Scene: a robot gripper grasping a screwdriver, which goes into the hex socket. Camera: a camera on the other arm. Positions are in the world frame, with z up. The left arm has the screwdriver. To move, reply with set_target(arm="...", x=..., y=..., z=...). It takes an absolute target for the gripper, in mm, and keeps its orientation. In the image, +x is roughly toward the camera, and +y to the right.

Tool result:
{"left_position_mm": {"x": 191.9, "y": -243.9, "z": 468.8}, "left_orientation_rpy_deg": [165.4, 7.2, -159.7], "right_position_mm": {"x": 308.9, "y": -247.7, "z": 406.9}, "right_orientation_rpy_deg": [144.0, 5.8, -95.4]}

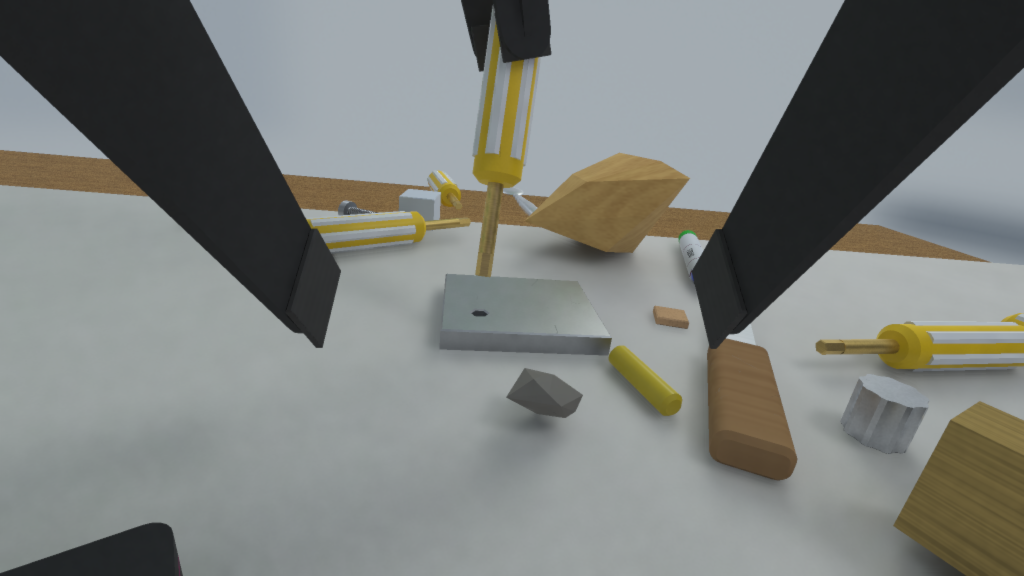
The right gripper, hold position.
set_target(arm="right", x=308.9, y=-247.7, z=406.9)
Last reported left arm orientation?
[165.4, 7.2, -159.7]
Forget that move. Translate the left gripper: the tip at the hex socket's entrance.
set_target(arm="left", x=187.7, y=-243.8, z=449.5)
